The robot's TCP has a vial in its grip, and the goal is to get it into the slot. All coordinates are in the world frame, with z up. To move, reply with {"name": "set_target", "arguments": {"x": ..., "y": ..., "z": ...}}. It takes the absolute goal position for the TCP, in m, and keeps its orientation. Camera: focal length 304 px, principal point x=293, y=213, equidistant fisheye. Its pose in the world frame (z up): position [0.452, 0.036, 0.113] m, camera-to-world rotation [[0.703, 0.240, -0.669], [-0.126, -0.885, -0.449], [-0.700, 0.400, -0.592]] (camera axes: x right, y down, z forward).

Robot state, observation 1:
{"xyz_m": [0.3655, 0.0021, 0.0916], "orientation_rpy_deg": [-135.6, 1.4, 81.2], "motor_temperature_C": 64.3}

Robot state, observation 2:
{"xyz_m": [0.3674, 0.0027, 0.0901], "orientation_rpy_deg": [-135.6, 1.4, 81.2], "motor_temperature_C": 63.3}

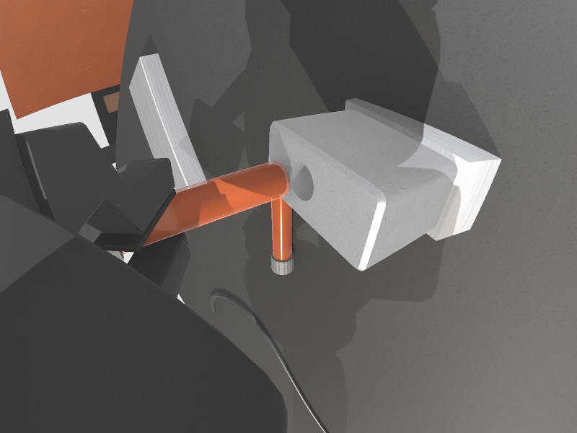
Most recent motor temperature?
63.3 C
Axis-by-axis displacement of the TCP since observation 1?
[0.0019, 0.0006, -0.0015]
